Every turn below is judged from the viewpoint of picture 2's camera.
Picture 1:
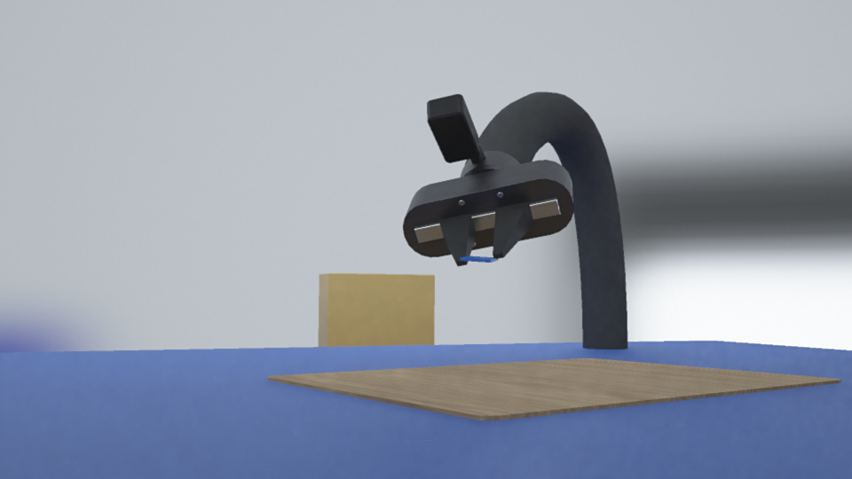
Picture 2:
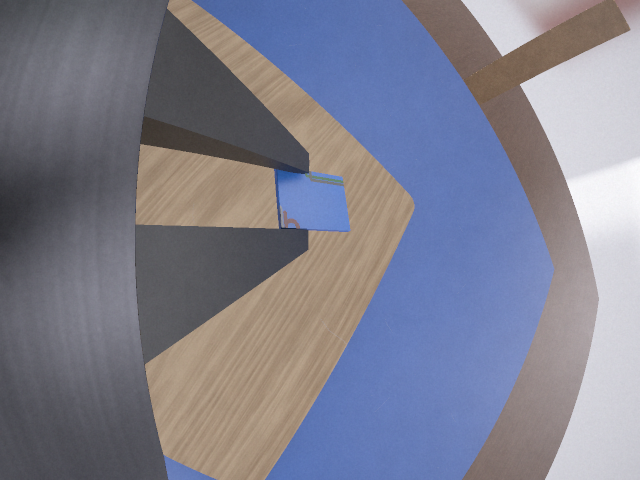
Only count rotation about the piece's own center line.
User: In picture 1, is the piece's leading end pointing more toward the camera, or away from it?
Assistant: toward
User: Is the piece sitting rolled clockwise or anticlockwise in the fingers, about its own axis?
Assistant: anticlockwise
